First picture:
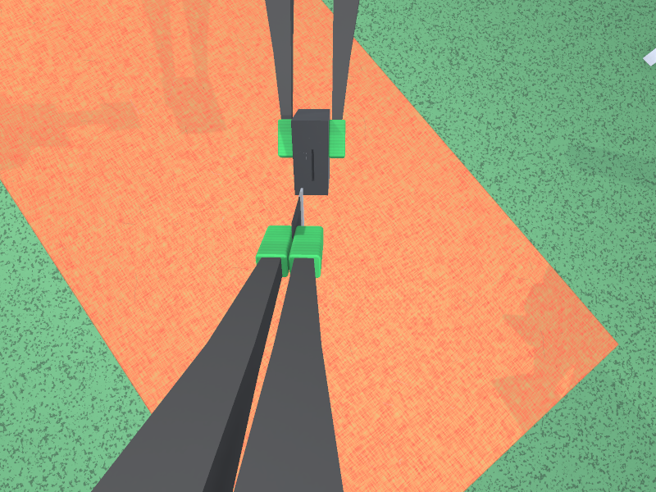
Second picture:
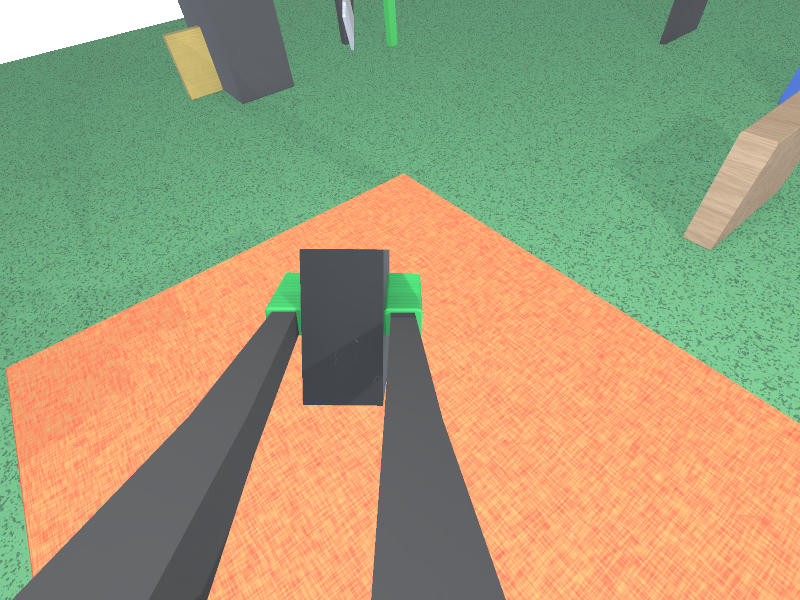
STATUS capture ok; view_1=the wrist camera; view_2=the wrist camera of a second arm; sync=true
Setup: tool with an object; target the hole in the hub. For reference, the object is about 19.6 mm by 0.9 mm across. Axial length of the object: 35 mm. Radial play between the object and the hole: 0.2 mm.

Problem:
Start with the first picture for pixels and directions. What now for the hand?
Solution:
It's lined up and straight, so slide it straight in.
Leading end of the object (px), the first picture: (302, 208)
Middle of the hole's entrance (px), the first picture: (312, 165)
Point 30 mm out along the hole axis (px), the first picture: (308, 182)
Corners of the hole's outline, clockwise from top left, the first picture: (311, 149), (313, 149), (313, 181), (311, 180)
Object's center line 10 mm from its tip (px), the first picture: (300, 217)
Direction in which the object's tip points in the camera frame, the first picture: [0.03, -0.51, 0.86]
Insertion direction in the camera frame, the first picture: [0.03, -0.51, 0.86]
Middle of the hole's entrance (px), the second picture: (349, 249)
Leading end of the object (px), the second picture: (348, 34)
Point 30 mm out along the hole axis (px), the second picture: (349, 152)
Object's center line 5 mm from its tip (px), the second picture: (348, 17)
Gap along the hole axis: 64.6 mm
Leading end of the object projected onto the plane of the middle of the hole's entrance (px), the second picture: (350, 249)
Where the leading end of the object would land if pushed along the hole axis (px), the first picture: (312, 165)
